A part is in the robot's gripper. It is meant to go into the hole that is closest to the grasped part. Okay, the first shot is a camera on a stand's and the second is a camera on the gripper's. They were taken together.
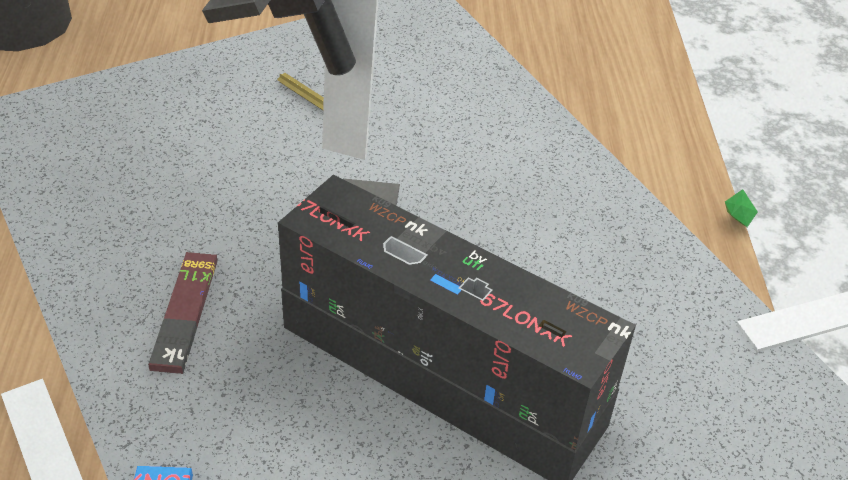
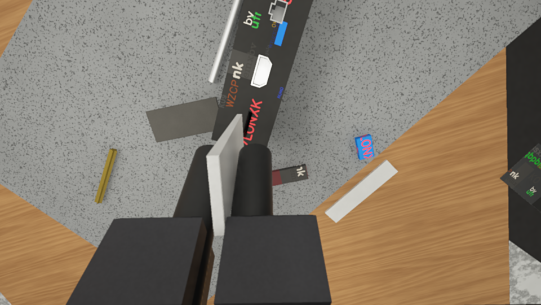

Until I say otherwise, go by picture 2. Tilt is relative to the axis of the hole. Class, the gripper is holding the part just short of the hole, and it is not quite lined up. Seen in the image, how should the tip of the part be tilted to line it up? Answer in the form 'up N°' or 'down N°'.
up 4°

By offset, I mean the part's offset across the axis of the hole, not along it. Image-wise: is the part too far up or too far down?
Too far up

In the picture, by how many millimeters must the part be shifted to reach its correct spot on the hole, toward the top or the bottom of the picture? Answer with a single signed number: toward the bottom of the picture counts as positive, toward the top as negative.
+5.3 mm

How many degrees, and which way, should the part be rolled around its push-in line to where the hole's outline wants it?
18° clockwise.

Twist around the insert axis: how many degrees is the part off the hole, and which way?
18°, counterclockwise

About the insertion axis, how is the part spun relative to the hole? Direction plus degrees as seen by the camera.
CCW 18°

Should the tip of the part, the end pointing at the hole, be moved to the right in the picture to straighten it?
Yes

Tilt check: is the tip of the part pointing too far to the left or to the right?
left
